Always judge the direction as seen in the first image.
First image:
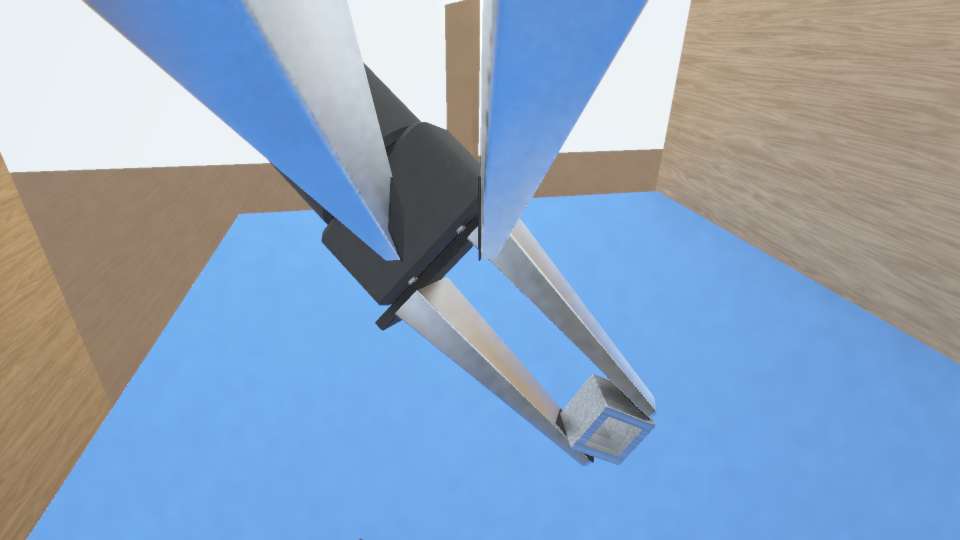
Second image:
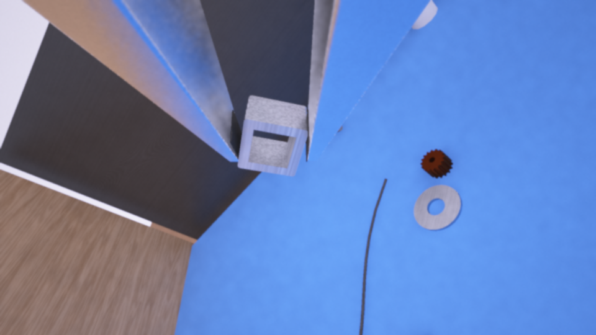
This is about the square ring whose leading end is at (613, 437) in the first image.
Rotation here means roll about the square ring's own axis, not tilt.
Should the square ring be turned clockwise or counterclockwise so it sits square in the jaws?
clockwise
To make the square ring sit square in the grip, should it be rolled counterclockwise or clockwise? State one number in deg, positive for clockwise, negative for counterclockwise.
13.5
